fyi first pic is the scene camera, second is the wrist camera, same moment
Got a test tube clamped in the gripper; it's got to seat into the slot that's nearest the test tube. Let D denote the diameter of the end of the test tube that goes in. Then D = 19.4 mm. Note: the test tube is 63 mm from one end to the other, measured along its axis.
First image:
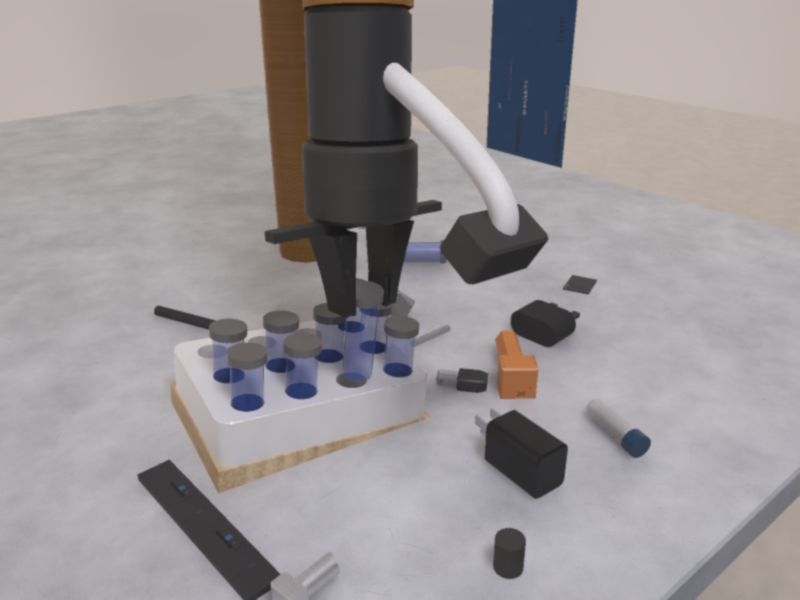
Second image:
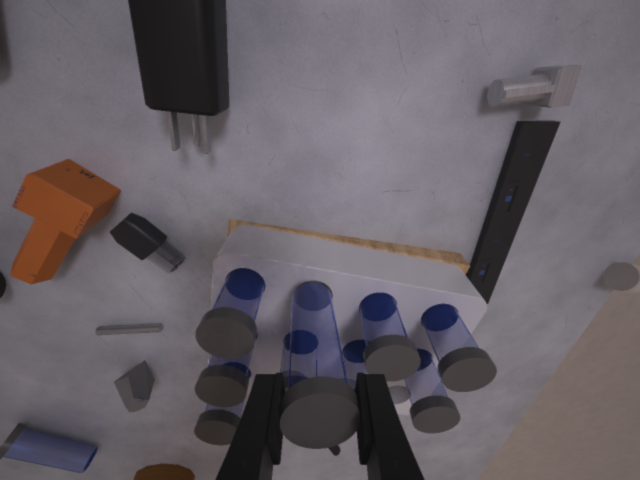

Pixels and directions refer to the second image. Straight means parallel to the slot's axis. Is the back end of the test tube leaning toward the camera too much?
Yes

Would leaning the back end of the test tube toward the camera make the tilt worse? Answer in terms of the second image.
Yes

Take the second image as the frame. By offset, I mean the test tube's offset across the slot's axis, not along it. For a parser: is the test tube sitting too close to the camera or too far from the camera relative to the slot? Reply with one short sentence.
It is too close to the camera.

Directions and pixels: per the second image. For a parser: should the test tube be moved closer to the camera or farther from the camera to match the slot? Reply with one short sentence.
It should be moved farther from the camera.

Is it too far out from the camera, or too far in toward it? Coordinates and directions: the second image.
Too far in toward the camera, 4.3 mm.

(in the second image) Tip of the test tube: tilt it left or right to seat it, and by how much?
Right by 3.6°

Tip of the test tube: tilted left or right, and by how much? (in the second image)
Left by 3.6°
